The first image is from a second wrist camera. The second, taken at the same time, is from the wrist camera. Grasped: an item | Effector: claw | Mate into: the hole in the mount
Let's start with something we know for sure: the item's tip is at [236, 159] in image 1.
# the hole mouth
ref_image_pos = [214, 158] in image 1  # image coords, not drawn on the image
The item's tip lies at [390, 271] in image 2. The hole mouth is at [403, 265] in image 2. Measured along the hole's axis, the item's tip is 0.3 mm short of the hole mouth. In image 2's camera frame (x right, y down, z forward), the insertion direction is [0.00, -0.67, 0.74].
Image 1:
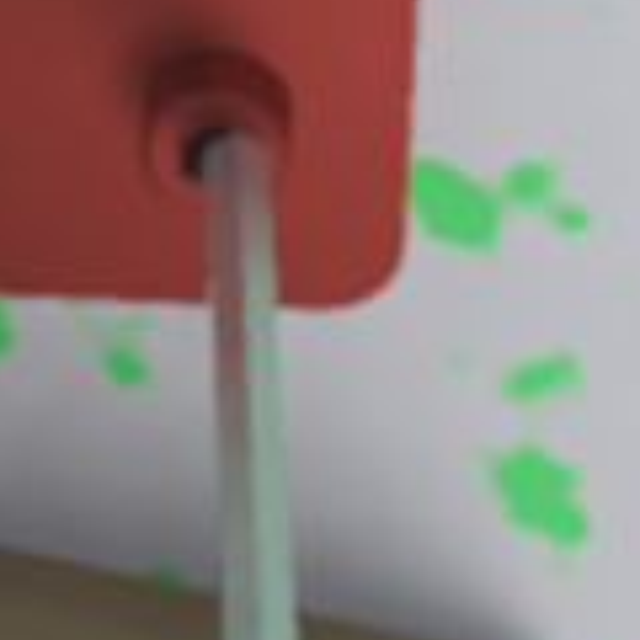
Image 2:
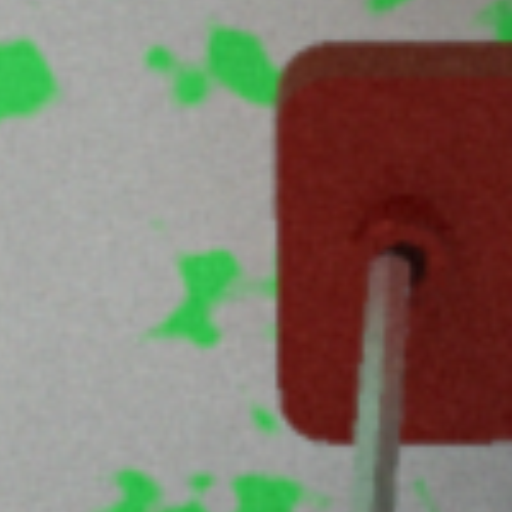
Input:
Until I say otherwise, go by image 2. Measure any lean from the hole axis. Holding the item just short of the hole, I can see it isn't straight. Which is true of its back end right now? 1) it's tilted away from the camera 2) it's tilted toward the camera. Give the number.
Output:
1
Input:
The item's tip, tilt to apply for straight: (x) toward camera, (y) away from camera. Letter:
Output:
y
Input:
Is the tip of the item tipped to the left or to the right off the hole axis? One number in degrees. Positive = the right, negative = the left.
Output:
4
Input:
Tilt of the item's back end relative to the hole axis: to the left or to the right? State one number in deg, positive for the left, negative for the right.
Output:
4
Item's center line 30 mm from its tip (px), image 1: [257, 600]
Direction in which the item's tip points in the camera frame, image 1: [-0.01, -0.48, 0.88]
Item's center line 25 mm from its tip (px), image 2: [374, 486]
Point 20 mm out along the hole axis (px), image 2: [414, 418]
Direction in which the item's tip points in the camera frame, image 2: [0.07, -0.71, 0.70]
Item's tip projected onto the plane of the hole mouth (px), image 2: [390, 269]
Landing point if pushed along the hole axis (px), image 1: [236, 155]
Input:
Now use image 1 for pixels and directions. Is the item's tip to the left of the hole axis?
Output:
No
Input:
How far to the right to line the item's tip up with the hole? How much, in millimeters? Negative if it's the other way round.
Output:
-1.0
